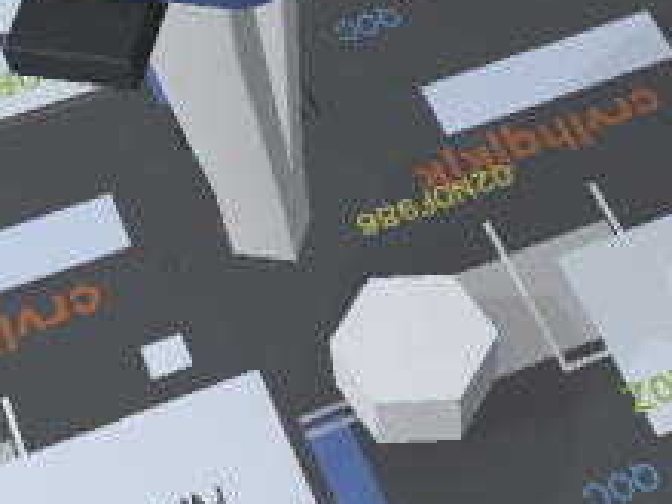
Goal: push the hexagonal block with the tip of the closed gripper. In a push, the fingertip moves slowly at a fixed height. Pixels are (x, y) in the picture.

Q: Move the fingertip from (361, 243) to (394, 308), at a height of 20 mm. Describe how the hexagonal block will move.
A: It slides along with almost no turn.
